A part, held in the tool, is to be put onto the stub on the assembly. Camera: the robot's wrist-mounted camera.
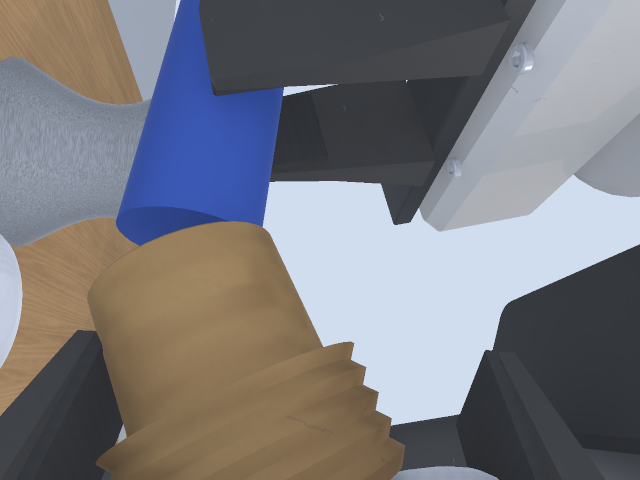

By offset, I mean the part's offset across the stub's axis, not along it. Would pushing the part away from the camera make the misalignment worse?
No

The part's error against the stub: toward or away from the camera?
Toward

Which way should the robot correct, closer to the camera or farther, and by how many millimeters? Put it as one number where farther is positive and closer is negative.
+4.4 mm

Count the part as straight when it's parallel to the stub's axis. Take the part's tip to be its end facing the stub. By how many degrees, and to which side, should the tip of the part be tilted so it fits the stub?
29.1° to the right

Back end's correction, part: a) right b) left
b

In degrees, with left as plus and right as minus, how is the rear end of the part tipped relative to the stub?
-29.1°
